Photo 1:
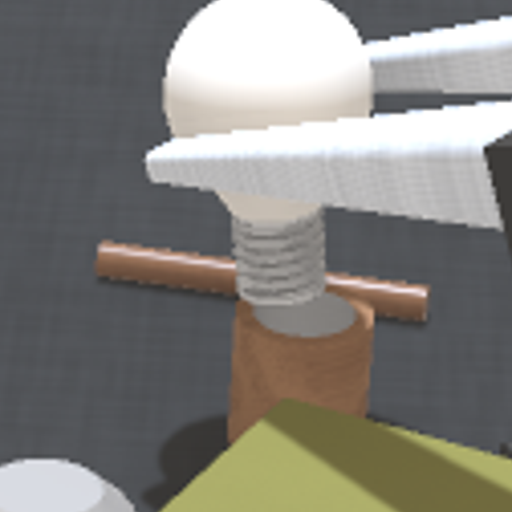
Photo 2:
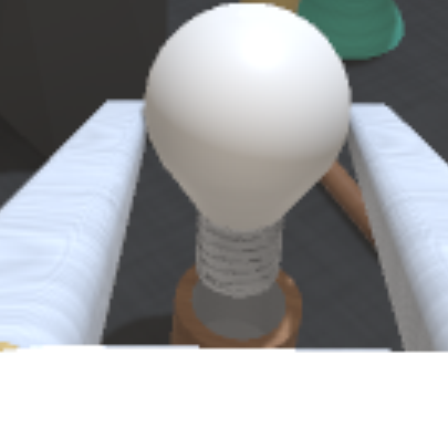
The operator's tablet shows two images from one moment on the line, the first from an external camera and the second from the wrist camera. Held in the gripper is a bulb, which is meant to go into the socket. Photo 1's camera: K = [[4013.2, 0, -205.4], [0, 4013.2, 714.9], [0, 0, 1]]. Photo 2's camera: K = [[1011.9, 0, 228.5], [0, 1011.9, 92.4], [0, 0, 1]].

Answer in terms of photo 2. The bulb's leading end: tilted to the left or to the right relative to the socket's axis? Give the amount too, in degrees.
Right, 4°

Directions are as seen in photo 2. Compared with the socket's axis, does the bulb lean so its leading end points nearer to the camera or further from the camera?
Nearer

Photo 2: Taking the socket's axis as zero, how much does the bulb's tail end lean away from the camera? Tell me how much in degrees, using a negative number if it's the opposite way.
7

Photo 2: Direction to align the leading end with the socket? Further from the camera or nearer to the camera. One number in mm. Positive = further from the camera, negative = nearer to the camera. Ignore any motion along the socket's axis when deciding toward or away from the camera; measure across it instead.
-4.1
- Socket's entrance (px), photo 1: [304, 312]
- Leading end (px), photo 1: [282, 288]
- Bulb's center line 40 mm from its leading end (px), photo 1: [264, 38]
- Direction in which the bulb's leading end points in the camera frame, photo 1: [0.12, 0.86, 0.50]
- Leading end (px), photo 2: [237, 270]
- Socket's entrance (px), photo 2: [239, 301]
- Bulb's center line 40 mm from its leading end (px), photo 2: [250, 57]
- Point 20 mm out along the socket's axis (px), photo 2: [252, 213]
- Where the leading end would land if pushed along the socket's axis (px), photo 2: [235, 281]
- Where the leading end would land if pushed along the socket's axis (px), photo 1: [281, 304]

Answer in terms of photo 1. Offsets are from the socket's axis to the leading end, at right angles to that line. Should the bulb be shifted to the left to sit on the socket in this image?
No
